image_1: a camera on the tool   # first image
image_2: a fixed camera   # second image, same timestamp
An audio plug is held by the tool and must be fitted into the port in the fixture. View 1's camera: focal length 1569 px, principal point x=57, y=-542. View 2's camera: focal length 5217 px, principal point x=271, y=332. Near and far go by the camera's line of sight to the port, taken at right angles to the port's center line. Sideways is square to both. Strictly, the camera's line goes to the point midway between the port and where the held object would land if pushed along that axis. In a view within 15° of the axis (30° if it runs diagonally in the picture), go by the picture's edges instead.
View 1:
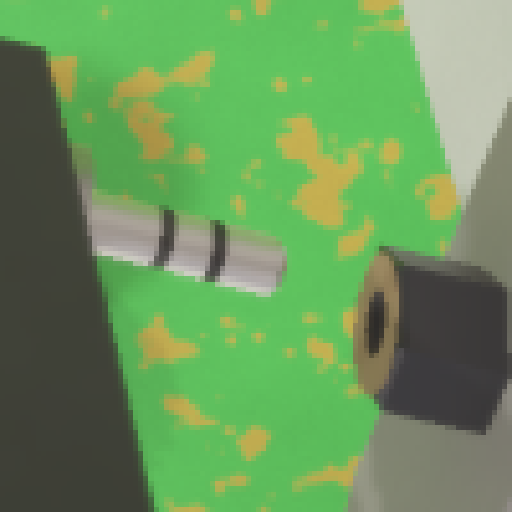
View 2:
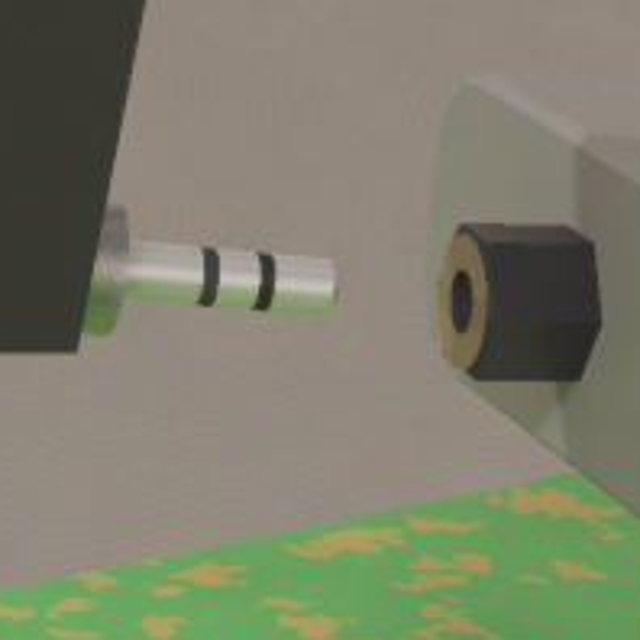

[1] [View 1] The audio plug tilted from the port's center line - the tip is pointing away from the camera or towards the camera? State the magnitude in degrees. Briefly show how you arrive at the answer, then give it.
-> If it were straight, the audio plug would be seen about 74° from end-on
It's seen about 69° from end-on
Its tail end leans 74 - 69 = 5° towards the camera, so its tip points away from the camera
Answer: 5° away

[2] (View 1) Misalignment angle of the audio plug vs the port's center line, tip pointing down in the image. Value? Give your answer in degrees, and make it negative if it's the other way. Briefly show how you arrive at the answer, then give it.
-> Tip at x=278, y=267
10 mm back along its center line: x=132, y=230
If it were straight, that would be at x=128, y=231
The difference has a component of 1.4 px up in the image
At about 17.33 px/mm, that's 1.4 / 17.33 = 0.1 mm
Its tail end leans asin(0.1 / 10) = 1° that way, so its tip points down in the image
Answer: 1

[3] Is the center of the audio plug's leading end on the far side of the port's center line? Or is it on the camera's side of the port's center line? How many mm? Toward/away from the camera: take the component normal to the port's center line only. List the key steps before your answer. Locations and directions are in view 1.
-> View 1: tip at x=278, y=267, port at x=376, y=323
View 2: tip at x=333, y=288, port at x=462, y=301
Let g be the gap along the axis, d the offset away from view 1's camera, and s the offset downward in view 1
s ≈ -1.9 mm
In view 1 it looks 6.4 mm out along the axis: 0.95 g + 0.33 d = 6.4
In view 2 it looks -0.7 mm across the axis (down is positive): 0.88 d - 0.47 s = -0.7
Solving: g = 7.4 mm, d = -1.8 mm
Answer: 1.8 mm to the camera's side
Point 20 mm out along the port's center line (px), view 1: x=79, y=252
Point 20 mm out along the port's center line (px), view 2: x=148, y=298
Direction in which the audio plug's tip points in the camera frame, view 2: [0.96, 0.08, 0.27]
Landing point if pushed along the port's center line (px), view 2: x=447, y=289
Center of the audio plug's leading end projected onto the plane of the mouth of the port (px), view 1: x=388, y=293
